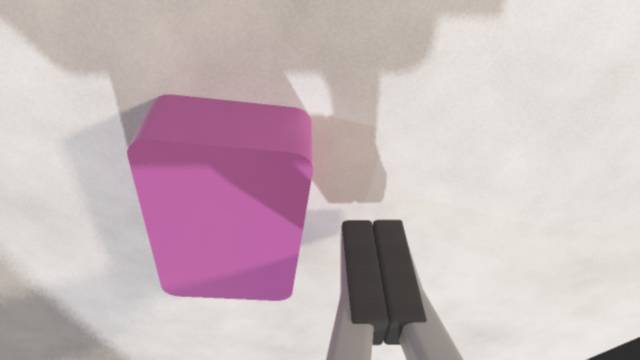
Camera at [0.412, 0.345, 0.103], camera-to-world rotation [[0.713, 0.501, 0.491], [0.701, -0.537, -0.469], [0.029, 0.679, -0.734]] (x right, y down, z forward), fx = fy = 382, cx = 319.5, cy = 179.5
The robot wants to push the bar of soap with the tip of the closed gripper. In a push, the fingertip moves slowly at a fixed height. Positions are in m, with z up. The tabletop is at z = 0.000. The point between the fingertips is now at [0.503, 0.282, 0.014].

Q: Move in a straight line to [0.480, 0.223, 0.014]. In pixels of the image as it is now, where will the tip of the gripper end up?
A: [223, 276]

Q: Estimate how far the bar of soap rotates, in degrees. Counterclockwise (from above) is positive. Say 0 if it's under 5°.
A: -40

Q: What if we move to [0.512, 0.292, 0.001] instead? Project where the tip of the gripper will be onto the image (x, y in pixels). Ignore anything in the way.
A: [400, 204]
